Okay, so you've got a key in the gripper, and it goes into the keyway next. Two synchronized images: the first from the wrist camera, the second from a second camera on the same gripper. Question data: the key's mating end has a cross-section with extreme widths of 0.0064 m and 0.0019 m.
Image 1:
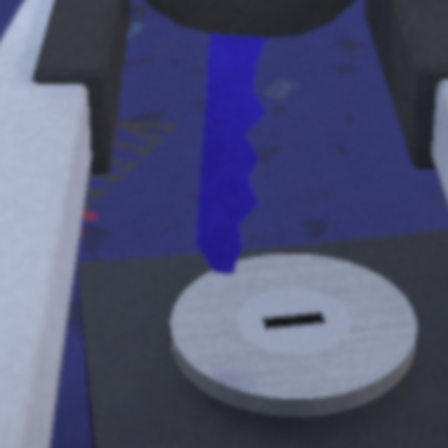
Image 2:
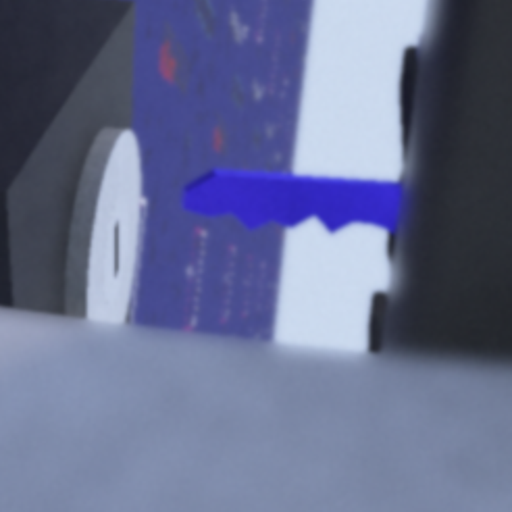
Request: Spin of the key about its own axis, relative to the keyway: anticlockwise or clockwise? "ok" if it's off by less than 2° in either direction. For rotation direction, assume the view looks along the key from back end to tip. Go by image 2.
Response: Clockwise
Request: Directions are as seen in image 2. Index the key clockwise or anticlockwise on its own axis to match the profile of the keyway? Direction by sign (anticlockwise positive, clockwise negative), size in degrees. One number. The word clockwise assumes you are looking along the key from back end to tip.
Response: 8
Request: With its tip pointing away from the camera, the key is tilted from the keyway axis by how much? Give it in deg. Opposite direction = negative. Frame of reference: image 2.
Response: -21
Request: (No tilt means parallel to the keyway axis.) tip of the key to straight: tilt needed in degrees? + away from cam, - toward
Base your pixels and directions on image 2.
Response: +21°
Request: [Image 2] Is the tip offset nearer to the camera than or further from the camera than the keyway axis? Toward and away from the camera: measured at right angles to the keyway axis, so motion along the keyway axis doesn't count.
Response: Nearer
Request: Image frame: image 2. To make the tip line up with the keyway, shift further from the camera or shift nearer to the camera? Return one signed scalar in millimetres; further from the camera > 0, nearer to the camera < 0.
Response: 4.1
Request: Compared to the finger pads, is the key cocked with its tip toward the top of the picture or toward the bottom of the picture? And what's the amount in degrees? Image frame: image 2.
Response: 4° up
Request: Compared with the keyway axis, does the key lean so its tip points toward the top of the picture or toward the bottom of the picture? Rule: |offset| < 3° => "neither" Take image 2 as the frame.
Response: Down
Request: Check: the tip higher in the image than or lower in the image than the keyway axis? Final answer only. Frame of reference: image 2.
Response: Higher
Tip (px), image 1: (224, 272)
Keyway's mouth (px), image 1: (293, 320)
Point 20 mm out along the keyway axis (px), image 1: (298, 162)
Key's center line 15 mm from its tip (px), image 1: (234, 132)
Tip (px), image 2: (183, 197)
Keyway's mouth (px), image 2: (115, 249)
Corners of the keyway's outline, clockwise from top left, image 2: (118, 218), (118, 269), (113, 280), (113, 228)
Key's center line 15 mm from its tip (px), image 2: (314, 205)
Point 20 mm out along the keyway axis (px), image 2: (293, 270)
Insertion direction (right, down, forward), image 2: [-0.99, -0.11, -0.08]
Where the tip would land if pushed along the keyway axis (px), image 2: (115, 189)
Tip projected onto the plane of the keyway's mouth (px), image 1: (224, 328)
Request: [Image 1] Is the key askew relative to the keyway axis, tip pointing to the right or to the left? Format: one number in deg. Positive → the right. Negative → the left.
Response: -3
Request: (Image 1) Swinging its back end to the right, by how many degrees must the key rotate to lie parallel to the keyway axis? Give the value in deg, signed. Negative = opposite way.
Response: -3
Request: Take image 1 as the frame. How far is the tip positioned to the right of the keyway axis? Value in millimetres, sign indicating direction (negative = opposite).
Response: -7.5
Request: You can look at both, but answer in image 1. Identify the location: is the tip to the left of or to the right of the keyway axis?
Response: Left
